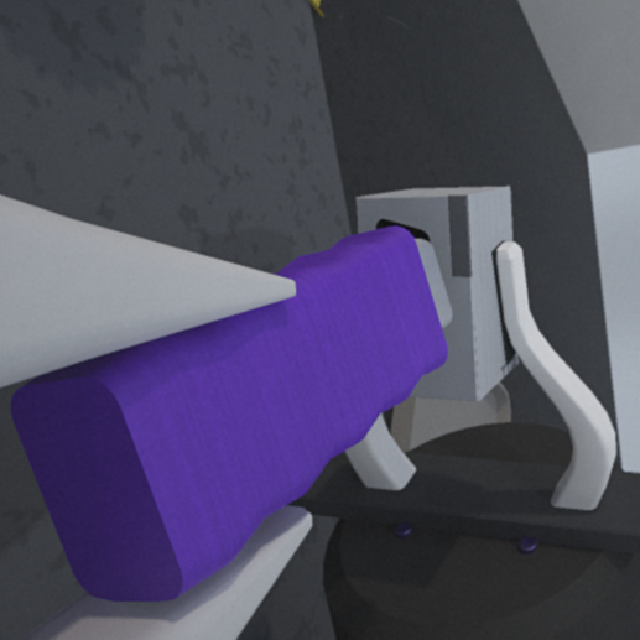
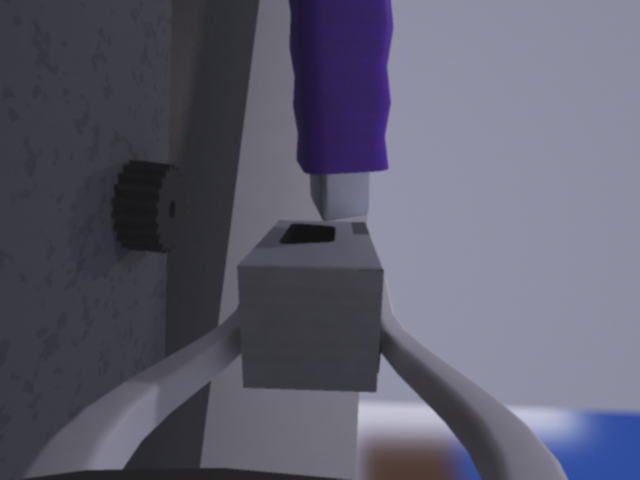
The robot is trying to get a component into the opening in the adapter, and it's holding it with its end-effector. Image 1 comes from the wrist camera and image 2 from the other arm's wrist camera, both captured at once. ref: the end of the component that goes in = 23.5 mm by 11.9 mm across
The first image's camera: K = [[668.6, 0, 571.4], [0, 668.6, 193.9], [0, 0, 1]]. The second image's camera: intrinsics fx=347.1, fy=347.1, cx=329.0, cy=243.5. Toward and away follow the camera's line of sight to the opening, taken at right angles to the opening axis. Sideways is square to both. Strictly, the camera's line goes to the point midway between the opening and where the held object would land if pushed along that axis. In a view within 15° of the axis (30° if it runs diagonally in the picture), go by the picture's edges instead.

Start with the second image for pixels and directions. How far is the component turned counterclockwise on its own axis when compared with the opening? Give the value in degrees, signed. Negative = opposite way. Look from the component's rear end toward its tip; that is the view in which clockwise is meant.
11
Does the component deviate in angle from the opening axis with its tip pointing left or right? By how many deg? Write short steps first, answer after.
Tip at [338, 206]
30 mm back along its center line: [336, 76]
If it were straight, that would be at [341, 79]
The difference has a component of 6.3 px left
At about 4.37 px/mm, that's 6.3 / 4.37 = 1.4 mm
Its rear end leans asin(1.4 / 30) = 3° that way, so its tip points right
Final answer: Right, 3 degrees
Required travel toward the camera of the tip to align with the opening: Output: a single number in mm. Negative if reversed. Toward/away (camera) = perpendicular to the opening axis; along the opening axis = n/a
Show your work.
The second image: tip at [338, 206], opening at [310, 232]
The first image: tip at [419, 284], opening at [405, 274]
Let g be the gap along the axis, d the offset away from the second image's camera, and s the offset to the right in the second image
s ≈ 7.2 mm
In the second image it looks 6.7 mm out along the axis: 0.98 g + 0.22 d - 0.01 s = 6.7
In the first image it looks 3.1 mm across the axis (down is positive): -0.95 d + 0.3 s = 3.1
Solving: g = 7.1 mm, d = -1.0 mm
Final answer: -1.0
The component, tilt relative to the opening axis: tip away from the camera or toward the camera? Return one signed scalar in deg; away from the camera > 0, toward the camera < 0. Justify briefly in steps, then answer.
Tip at [338, 206]
30 mm back along its center line: [336, 76]
If it were straight, that would be at [341, 79]
The difference has a component of 3.4 px toward the camera
At about 0.95 px/mm, that's 3.4 / 0.95 = 3.6 mm
Its rear end leans asin(3.6 / 30) = 7° that way, so its tip points away from the camera
Final answer: 7
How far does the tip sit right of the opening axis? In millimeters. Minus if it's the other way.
7.2
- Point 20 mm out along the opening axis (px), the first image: [353, 294]
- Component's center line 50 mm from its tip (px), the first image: [237, 402]
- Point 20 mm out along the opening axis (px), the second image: [310, 154]
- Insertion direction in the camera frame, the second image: [-0.02, 0.97, 0.25]
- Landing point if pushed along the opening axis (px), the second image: [337, 234]
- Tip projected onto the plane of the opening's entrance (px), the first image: [435, 277]
